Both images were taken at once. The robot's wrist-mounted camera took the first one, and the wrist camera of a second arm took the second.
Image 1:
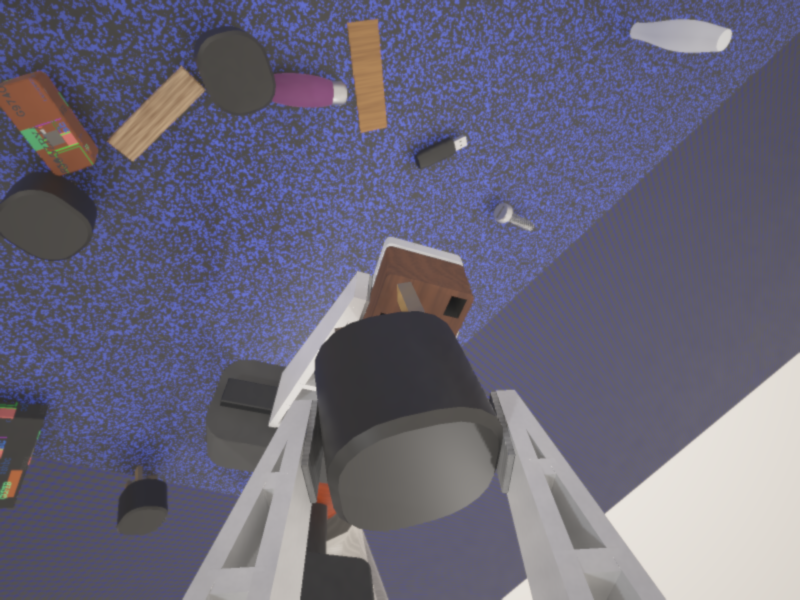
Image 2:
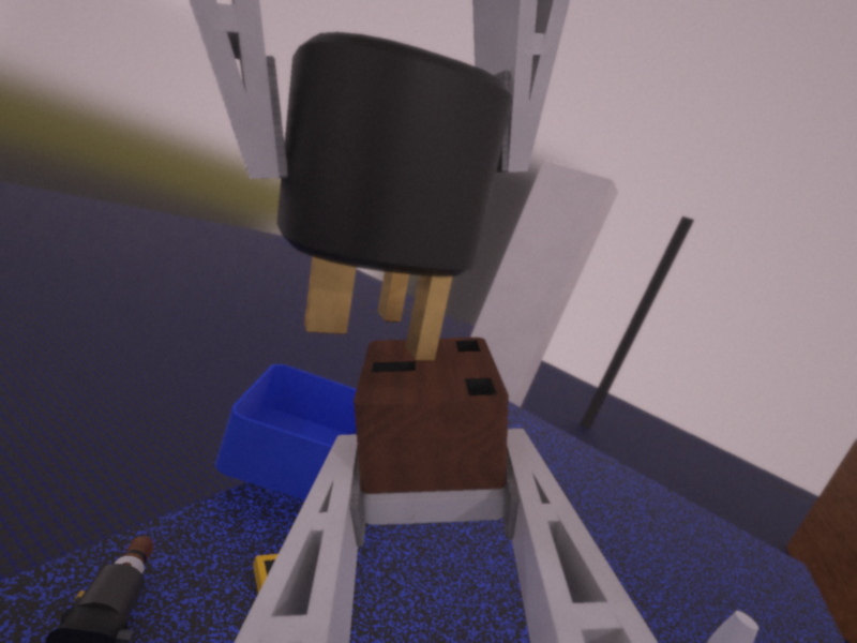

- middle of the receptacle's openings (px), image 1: [414, 327]
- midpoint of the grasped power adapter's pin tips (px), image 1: [373, 325]
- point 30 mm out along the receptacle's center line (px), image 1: [422, 396]
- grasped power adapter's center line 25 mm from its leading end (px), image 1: [392, 388]
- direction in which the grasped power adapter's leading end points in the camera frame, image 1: [-0.24, -0.59, 0.77]
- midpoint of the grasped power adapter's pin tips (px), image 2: [360, 333]
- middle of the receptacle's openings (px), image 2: [428, 365]
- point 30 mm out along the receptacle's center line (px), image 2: [425, 222]
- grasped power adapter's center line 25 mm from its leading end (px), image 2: [379, 214]
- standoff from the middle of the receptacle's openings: 7 mm
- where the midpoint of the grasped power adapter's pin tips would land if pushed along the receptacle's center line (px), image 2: [362, 363]
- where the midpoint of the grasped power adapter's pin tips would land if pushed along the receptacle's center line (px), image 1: [373, 311]

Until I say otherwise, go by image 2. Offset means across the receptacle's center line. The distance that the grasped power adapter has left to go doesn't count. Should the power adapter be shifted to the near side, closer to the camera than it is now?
Yes

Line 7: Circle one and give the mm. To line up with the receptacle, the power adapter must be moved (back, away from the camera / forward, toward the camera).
Forward, toward the camera, 3 mm

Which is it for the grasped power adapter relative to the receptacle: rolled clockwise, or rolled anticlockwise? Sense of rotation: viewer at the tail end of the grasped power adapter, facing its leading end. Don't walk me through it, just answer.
anticlockwise

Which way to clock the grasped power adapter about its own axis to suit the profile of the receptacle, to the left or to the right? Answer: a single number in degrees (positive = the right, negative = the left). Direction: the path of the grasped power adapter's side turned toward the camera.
-20

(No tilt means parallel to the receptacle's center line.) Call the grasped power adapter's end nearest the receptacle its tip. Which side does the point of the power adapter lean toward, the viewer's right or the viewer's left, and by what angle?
The viewer's left, 12°

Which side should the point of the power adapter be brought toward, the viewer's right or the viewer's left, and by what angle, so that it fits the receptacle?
The viewer's right, 12°
